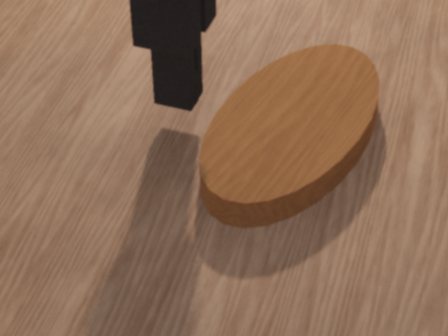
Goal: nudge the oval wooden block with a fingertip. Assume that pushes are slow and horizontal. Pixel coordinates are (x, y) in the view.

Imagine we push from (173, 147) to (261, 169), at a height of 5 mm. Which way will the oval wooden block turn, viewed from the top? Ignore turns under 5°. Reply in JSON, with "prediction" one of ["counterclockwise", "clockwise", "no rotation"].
{"prediction": "counterclockwise"}
